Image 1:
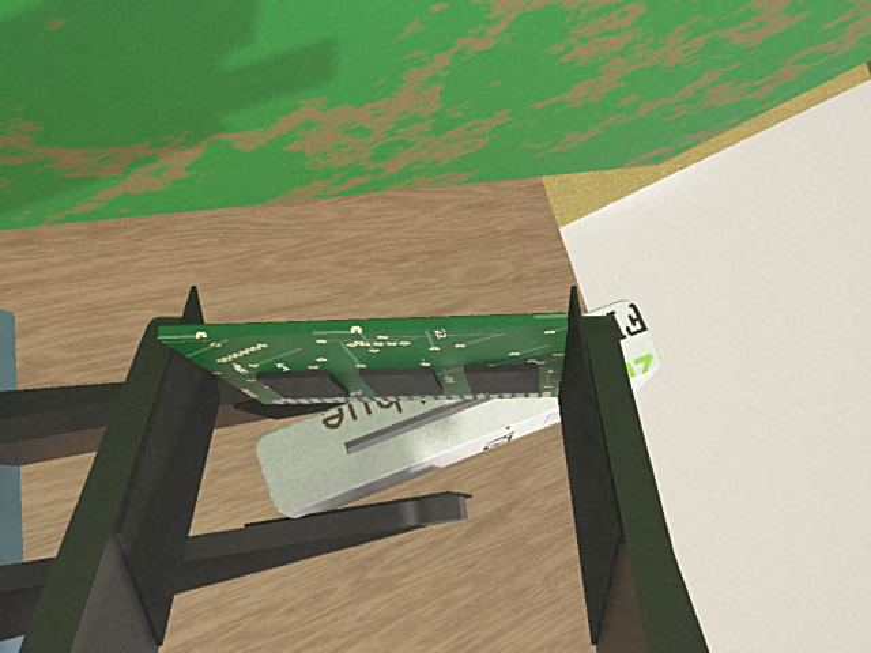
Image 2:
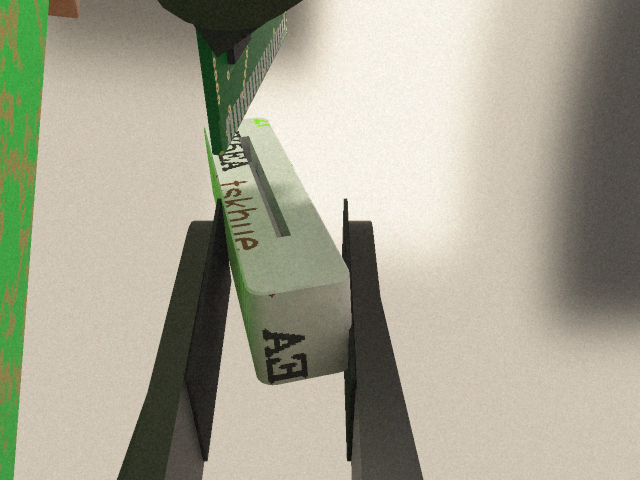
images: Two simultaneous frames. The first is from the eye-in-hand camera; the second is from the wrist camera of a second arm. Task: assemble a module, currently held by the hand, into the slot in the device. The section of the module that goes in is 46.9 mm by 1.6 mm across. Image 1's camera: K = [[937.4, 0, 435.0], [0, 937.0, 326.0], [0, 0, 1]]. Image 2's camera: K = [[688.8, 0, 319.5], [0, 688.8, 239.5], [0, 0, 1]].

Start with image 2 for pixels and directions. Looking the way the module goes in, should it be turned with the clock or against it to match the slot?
Against it

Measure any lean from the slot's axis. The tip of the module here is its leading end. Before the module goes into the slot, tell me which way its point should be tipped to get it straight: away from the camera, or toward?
Toward

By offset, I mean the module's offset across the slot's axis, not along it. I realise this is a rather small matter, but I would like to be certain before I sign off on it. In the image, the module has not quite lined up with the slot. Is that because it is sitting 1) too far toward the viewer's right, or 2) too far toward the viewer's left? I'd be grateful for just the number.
1

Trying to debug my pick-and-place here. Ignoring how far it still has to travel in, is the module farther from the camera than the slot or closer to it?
Closer
